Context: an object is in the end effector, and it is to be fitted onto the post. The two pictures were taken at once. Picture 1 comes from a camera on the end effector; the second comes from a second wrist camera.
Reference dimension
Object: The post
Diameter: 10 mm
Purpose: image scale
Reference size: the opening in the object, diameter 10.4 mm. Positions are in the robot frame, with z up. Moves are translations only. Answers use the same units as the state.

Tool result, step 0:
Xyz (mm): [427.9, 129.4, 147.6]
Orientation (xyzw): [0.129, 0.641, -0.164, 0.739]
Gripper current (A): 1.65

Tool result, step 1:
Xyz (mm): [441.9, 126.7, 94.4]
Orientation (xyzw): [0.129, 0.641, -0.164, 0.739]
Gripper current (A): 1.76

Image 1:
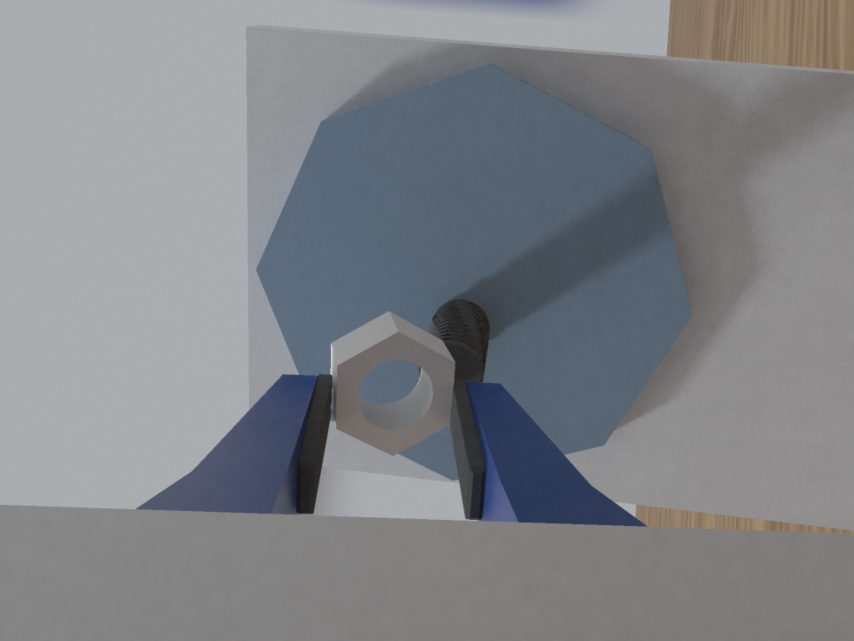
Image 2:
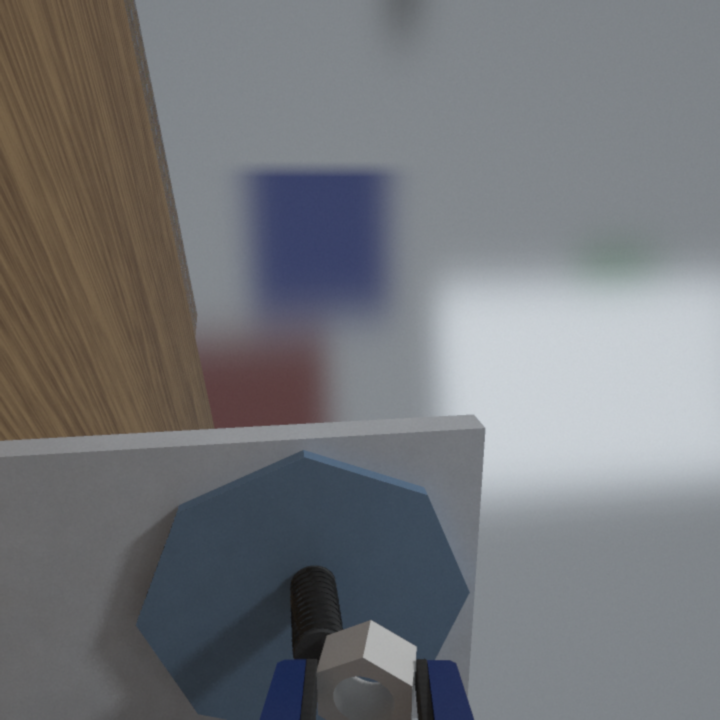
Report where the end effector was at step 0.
[427.9, 129.4, 147.6]

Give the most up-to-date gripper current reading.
1.76 A

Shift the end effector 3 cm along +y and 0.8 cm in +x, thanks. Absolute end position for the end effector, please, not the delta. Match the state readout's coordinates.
[449.9, 156.7, 94.4]
